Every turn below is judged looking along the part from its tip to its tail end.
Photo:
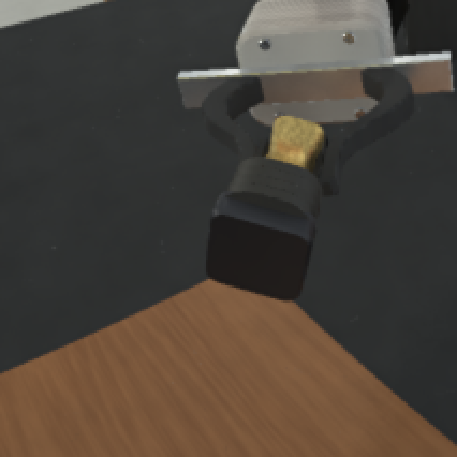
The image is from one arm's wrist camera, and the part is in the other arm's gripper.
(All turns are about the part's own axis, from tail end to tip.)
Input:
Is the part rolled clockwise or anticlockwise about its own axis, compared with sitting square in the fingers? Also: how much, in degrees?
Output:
Clockwise, 19.2°

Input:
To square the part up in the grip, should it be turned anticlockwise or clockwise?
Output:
Anticlockwise
